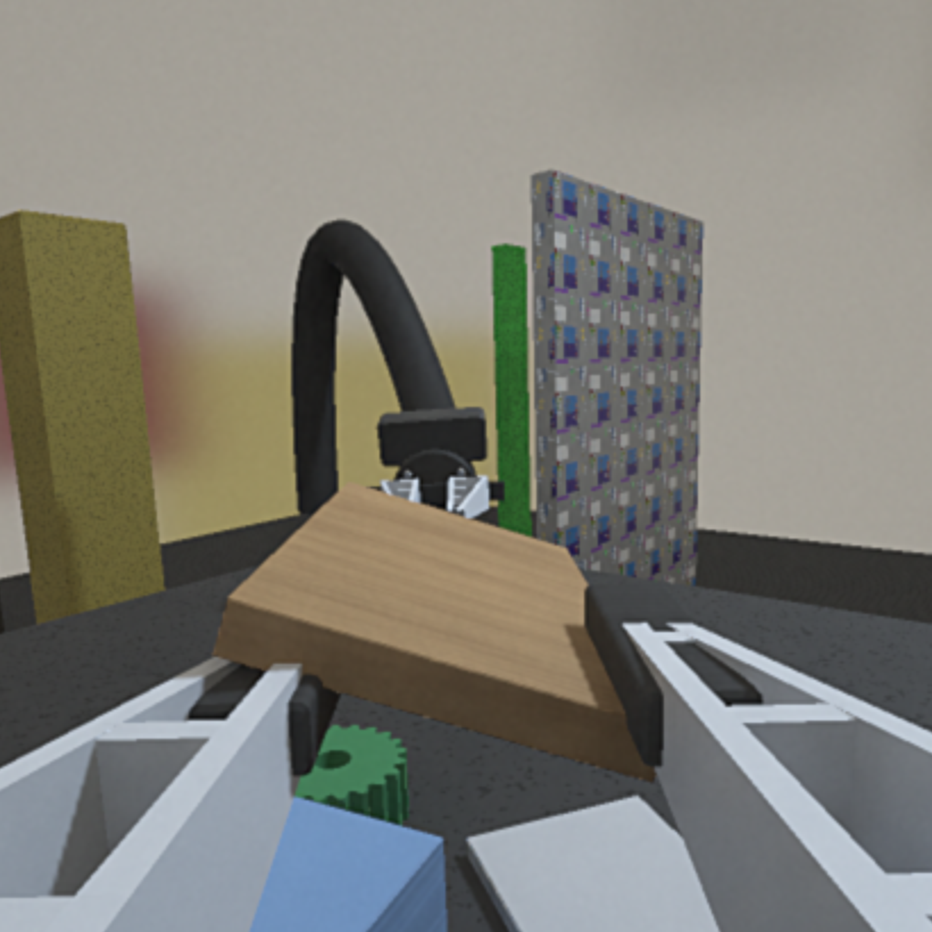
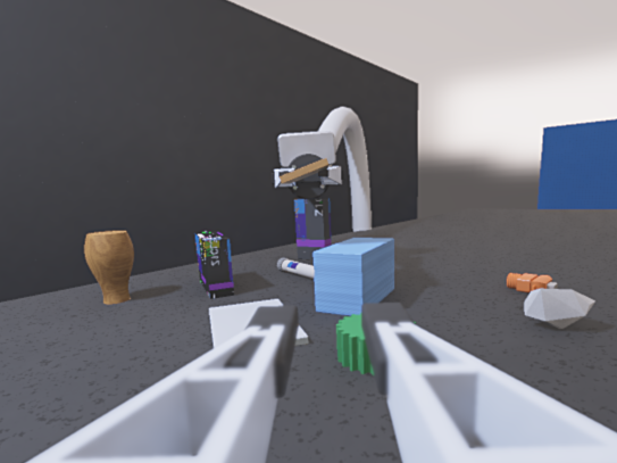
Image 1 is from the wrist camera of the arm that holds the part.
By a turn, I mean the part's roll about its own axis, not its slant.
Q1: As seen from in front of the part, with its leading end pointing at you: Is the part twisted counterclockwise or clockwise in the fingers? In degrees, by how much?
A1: counterclockwise, 19 degrees

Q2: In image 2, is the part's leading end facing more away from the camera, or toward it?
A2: toward
